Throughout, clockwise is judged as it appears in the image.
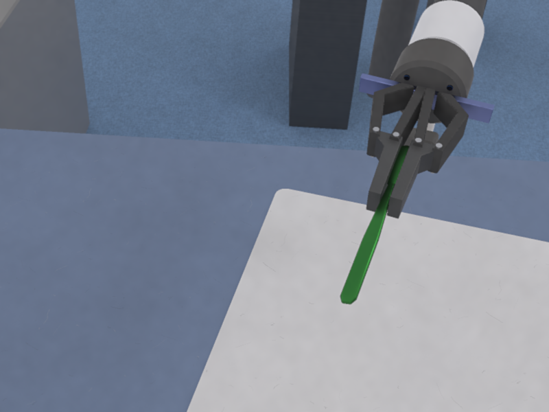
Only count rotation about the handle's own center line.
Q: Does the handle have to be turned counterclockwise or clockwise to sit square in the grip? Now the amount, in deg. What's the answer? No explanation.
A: 18.8° clockwise
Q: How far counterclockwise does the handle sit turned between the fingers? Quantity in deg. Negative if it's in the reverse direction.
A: 18.8
